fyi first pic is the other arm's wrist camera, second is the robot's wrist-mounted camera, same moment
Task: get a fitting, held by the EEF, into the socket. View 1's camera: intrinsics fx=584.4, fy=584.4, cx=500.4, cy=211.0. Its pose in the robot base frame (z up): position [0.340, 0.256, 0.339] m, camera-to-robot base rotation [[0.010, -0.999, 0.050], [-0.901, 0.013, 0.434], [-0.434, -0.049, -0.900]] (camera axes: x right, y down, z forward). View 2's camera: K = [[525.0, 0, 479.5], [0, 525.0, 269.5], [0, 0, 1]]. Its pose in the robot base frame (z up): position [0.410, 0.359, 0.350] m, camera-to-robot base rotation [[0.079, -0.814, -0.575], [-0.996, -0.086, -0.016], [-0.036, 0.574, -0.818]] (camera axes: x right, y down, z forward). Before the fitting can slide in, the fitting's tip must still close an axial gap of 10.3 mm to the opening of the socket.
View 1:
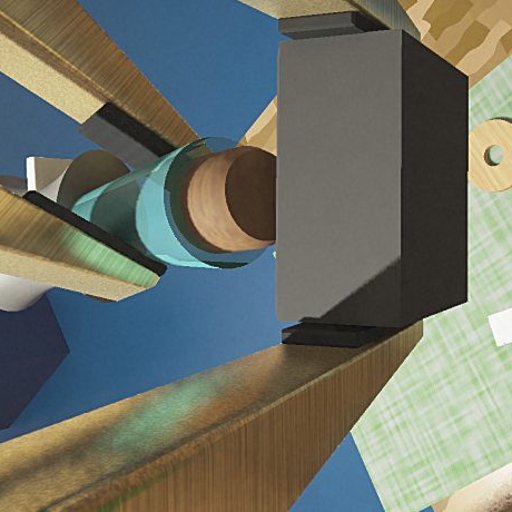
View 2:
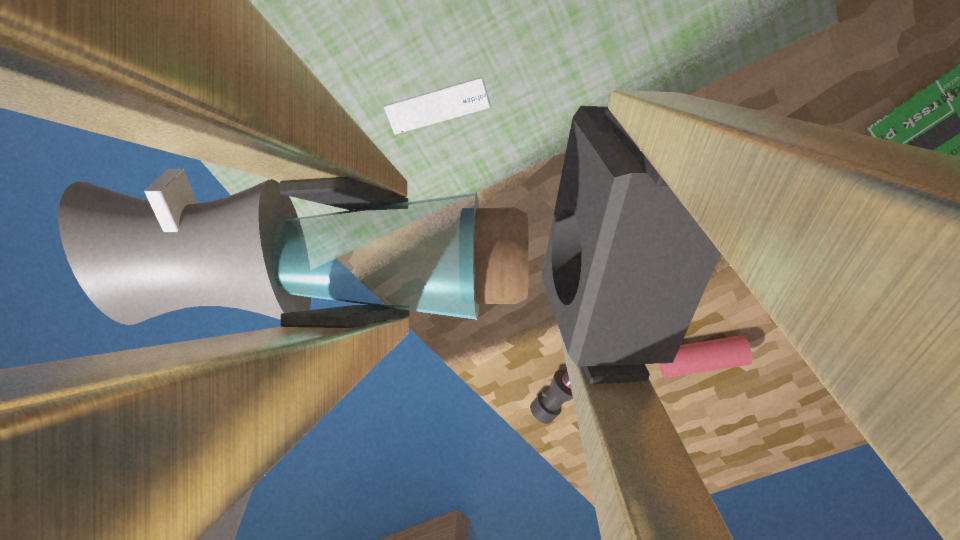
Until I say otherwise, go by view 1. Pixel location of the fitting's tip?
x=264, y=195
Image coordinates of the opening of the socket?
x=323, y=213
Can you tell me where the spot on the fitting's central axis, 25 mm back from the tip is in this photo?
x=180, y=211
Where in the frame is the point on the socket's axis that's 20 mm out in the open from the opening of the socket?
x=239, y=214
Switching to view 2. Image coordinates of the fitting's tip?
x=526, y=255
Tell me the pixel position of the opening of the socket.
x=565, y=257
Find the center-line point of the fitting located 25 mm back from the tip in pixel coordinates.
x=411, y=256
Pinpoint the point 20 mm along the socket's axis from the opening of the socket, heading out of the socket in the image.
x=478, y=257
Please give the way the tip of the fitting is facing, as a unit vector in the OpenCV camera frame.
[1.00, 0.00, -0.05]
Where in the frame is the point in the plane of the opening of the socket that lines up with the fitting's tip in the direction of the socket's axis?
x=573, y=255
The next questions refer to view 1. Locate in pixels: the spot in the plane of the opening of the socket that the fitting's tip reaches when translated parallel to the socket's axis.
x=310, y=194
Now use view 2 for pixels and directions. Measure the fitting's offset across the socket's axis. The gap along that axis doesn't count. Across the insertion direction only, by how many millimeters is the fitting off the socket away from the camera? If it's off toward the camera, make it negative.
-5.8 mm
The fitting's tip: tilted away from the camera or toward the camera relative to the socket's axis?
toward
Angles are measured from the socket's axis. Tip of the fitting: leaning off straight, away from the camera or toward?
Toward
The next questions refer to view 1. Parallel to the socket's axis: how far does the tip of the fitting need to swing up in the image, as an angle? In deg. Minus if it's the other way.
-7.0
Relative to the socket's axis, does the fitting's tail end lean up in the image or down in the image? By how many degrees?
7.0° down
